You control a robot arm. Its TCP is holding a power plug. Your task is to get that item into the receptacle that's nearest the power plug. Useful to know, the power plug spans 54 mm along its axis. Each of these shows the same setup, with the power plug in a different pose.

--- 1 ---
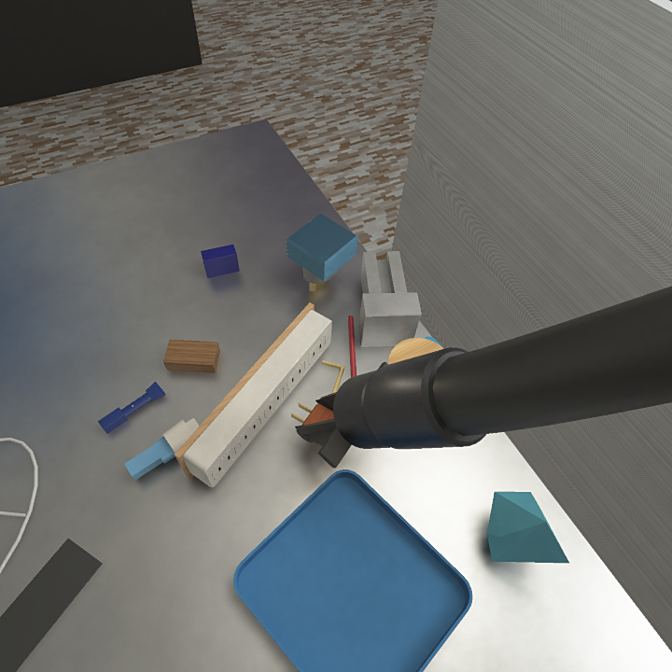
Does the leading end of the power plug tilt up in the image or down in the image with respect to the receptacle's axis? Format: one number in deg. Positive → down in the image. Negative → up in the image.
3
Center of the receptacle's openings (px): (274, 402)
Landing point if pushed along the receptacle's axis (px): (276, 397)
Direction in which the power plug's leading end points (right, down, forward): [-0.86, -0.43, 0.28]
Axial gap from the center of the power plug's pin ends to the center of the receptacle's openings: 22 mm

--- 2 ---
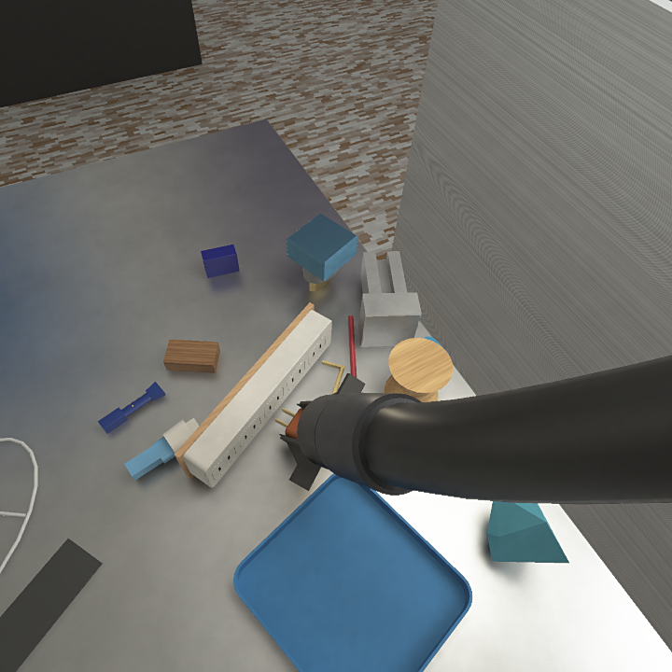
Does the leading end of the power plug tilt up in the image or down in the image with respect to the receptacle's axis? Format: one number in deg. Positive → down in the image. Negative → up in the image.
5
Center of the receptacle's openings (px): (274, 402)
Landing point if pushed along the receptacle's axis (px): (272, 410)
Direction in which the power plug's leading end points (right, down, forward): [-0.87, -0.40, 0.28]
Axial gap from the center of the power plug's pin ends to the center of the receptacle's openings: 8 mm

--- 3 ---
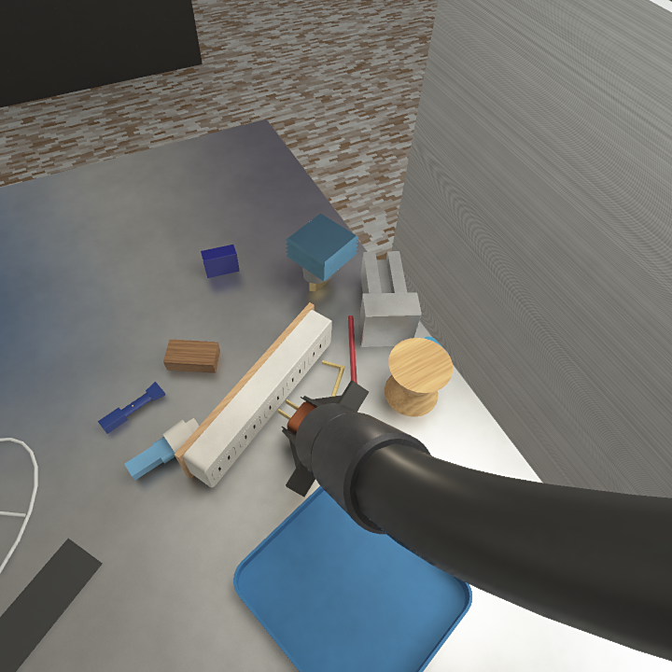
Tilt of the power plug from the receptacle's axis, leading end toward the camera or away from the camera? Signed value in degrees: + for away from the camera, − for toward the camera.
-2
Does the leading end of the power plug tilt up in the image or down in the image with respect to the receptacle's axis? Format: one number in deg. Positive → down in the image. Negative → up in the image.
-1
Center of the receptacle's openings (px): (274, 402)
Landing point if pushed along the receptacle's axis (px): (275, 401)
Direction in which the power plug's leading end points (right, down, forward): [-0.83, -0.49, 0.25]
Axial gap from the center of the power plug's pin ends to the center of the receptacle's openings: 8 mm

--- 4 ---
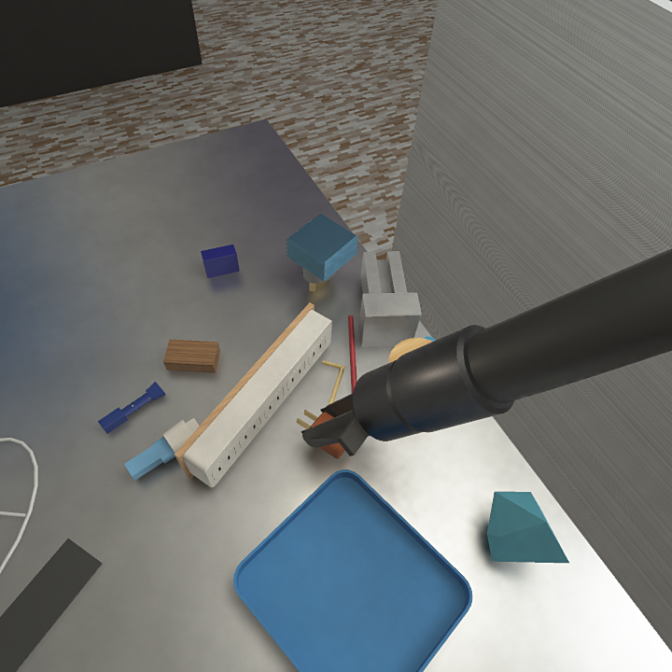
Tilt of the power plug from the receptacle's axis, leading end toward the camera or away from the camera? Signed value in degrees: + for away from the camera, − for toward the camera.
0
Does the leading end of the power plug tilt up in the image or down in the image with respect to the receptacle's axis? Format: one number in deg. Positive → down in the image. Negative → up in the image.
0
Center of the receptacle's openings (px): (274, 402)
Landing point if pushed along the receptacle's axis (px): (276, 400)
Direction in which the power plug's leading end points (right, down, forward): [-0.84, -0.47, 0.28]
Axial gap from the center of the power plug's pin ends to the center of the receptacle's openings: 29 mm

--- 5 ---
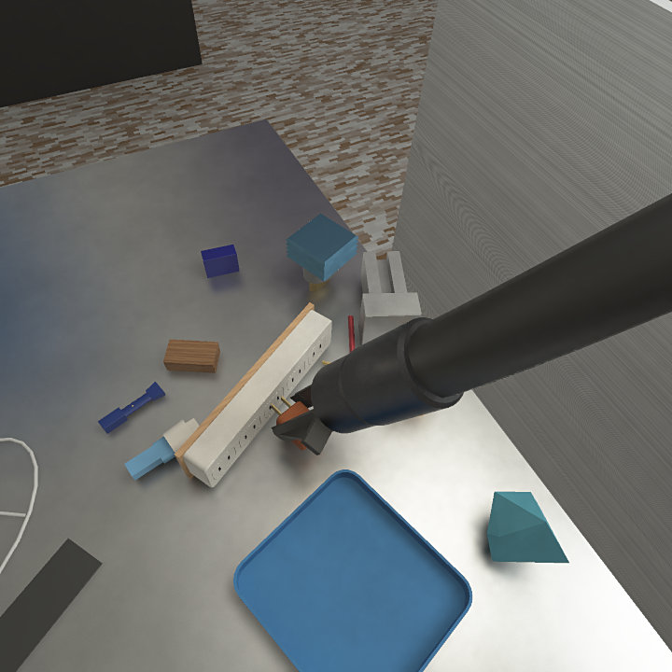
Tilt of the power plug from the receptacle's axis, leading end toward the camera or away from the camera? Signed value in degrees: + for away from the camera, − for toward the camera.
4
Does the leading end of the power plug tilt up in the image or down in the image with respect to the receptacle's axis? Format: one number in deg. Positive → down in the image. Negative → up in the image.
-11
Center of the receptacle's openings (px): (274, 402)
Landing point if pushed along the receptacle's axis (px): (274, 400)
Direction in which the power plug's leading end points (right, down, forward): [-0.71, -0.61, 0.37]
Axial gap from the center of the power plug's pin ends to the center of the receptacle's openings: 2 mm
